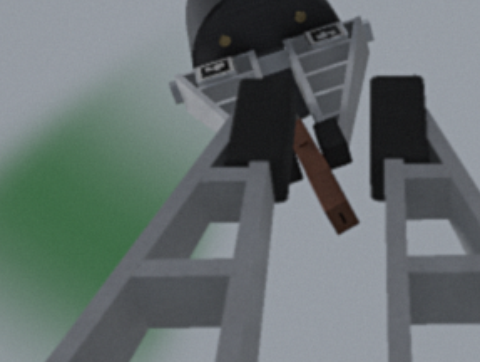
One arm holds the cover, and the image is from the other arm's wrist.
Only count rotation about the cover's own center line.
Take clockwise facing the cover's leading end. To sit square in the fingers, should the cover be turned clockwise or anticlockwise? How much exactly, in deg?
9° clockwise
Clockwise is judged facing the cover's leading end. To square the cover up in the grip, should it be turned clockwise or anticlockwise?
clockwise
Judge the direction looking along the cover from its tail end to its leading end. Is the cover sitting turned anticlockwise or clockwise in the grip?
clockwise
